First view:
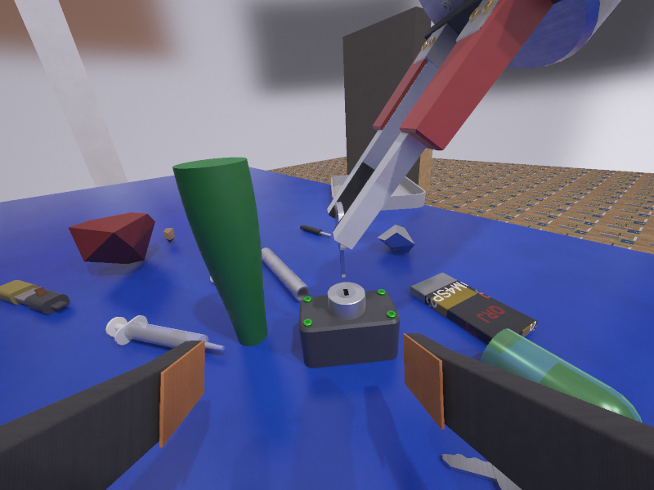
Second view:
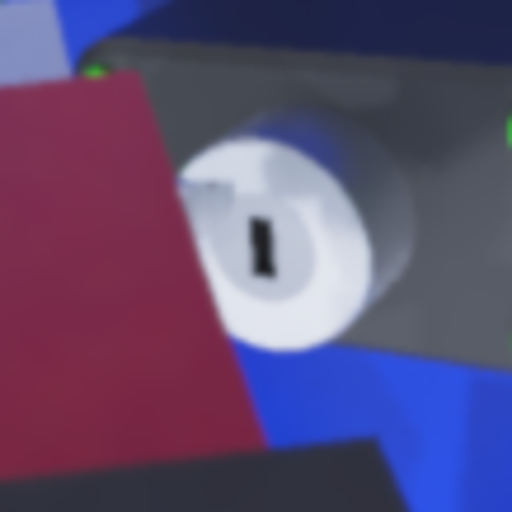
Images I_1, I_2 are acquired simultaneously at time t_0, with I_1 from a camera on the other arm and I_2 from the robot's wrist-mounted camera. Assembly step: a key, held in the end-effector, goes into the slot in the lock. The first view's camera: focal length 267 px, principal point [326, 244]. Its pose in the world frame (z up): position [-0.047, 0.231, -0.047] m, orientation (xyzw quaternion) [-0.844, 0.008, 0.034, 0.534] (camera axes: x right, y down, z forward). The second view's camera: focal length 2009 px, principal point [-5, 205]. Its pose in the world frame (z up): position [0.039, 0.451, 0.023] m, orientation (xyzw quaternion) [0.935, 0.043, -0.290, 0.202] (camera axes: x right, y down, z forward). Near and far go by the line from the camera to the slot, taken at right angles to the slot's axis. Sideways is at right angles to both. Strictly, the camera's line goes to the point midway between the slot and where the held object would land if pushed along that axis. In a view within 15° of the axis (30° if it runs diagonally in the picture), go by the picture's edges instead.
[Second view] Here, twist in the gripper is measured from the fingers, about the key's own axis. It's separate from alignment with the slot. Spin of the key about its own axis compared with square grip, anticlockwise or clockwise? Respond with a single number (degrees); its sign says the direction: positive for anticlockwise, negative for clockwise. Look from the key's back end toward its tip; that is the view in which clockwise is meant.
0

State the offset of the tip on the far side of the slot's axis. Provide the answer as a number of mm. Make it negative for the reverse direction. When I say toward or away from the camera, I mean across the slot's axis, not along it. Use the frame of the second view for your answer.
-5.0
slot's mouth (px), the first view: [346, 292]
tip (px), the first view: [343, 276]
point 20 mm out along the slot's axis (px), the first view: [344, 263]
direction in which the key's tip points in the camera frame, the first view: [0.08, 0.93, 0.36]
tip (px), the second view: [224, 189]
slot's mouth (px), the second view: [262, 247]
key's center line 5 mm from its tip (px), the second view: [199, 204]
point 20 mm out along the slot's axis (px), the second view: [164, 326]
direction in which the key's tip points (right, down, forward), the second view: [0.57, -0.28, 0.77]
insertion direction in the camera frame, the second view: [0.56, -0.35, 0.75]
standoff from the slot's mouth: 6.0 mm
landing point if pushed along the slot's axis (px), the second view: [253, 169]
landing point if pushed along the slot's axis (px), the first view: [343, 284]

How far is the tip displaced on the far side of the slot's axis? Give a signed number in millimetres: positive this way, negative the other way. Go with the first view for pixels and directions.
+8.4

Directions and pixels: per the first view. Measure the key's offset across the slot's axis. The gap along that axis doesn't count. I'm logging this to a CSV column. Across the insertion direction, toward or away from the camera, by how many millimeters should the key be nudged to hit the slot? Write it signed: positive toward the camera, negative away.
8.4
